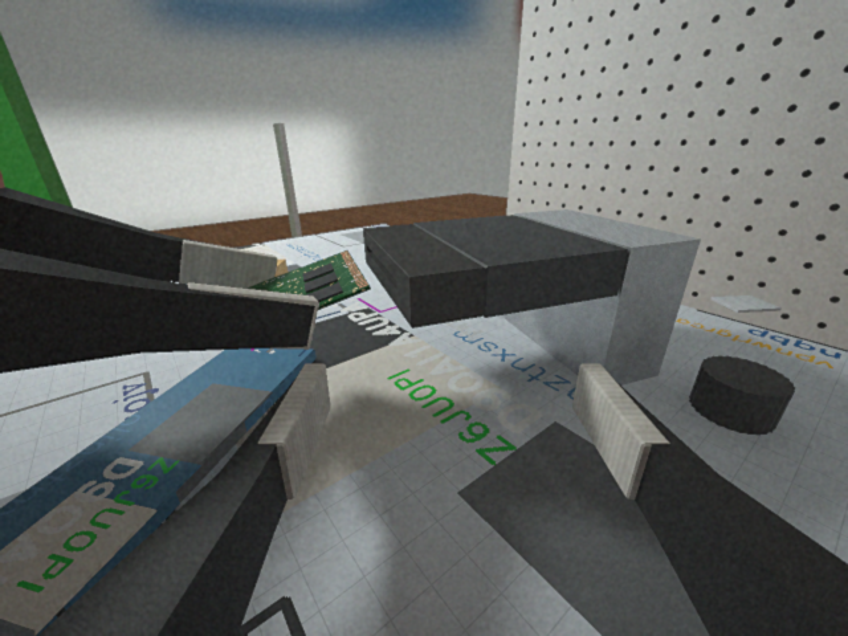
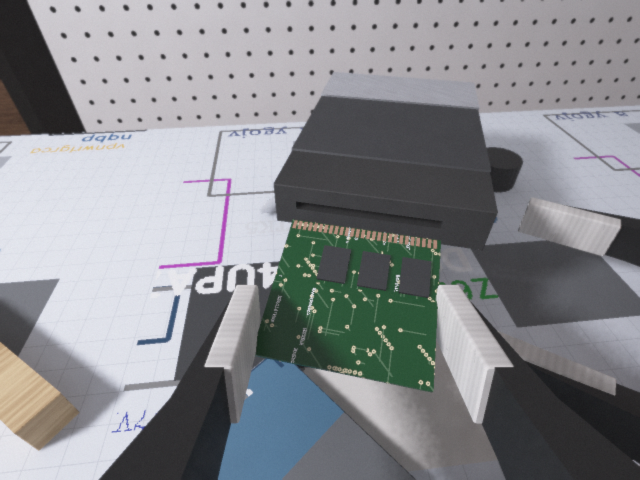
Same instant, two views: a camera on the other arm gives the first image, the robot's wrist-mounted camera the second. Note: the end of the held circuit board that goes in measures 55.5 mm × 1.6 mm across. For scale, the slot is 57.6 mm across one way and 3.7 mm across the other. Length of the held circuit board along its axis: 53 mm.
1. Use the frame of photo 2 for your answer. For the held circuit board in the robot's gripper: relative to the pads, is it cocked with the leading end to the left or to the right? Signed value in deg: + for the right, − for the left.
+12

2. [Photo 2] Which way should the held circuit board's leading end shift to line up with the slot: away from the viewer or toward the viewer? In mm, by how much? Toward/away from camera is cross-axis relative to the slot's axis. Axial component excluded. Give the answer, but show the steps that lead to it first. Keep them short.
Photo 2: leading end at [364, 230], slot at [366, 214]
Photo 1: leading end at [357, 266], slot at [379, 264]
Let g be the gap along the axis, d the offset away from photo 2's camera, and s the offset to the right in photo 2
s ≈ 0.4 mm
In photo 2 it looks 5.9 mm out along the axis: 0.62 g + 0.79 d = 5.9
In photo 1 it looks 9.6 mm out along the axis: 0.98 g + 0.07 d - 0.18 s = 9.6
Solving: g = 9.9 mm, d = -0.3 mm
Final answer: away, 0.3 mm

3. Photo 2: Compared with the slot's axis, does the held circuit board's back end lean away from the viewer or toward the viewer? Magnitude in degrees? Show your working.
If it were straight, the held circuit board would be seen about 41° from end-on
It's seen about 56° from end-on
Its back end leans 56 - 41 = 15° away from the viewer, so its leading end points toward the viewer
Final answer: away, 15 degrees

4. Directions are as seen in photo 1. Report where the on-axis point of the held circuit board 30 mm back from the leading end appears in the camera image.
[291, 292]

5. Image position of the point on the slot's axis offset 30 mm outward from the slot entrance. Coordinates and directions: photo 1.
[309, 272]

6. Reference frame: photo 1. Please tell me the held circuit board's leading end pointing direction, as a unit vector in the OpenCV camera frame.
[0.91, -0.39, 0.17]

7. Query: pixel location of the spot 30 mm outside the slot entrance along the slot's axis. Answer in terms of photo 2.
[355, 269]

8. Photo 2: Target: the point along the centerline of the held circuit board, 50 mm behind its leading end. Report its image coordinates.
[340, 364]

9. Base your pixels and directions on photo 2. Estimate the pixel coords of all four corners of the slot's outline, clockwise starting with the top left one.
[295, 201], [442, 221], [440, 228], [296, 208]

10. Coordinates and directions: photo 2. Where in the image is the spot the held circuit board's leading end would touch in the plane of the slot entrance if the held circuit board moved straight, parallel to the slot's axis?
[367, 214]

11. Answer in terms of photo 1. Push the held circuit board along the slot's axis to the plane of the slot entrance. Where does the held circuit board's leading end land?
[379, 264]

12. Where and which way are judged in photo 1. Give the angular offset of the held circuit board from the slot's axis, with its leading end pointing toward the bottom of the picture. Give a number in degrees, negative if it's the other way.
-15

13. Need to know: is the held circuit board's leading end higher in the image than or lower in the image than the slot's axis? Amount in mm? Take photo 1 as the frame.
higher, 0.1 mm

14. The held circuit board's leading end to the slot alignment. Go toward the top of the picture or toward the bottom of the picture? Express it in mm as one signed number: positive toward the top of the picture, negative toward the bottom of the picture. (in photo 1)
-0.1
